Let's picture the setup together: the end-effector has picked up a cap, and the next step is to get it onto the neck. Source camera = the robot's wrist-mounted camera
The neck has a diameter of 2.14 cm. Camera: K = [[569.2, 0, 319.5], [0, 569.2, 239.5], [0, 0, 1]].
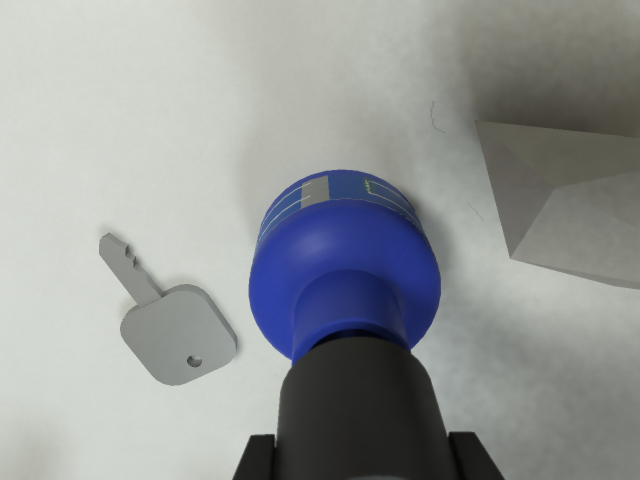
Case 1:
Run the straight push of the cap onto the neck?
Yes. It's lined up and straight, so slide it straight on.
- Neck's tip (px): [352, 371]
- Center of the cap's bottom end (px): [356, 400]
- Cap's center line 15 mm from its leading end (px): [363, 472]
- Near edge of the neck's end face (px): [347, 321]
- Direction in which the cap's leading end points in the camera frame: [-0.01, -0.42, 0.91]
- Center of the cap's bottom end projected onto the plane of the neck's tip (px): [353, 372]
